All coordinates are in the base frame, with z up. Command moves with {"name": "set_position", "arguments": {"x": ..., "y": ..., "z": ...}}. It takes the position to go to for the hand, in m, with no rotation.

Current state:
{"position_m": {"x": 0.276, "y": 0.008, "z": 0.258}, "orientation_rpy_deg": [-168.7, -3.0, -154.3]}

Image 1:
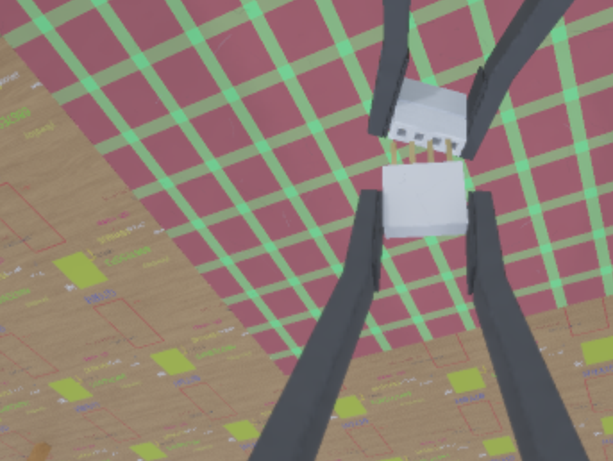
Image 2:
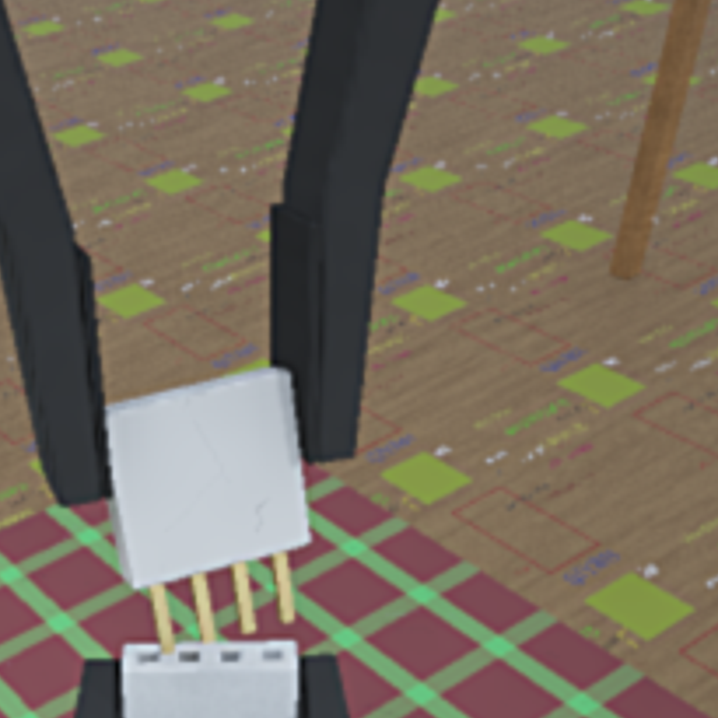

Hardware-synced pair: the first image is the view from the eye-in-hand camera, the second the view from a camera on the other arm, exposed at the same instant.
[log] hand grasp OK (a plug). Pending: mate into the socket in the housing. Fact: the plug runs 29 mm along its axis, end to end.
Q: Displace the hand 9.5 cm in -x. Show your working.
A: Now at {"x": 0.276, "y": 0.008, "z": 0.258}
Move by {"x": -0.095, "y": 0.000, "z": 0.000}
x: 0.276 - 0.095 = 0.181
y: 0.008 + 0.000 = 0.008
z: 0.258 + 0.000 = 0.258
Answer: {"name": "set_position", "arguments": {"x": 0.181, "y": 0.008, "z": 0.258}}
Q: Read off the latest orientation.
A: [-168.7, -3.0, -154.3]
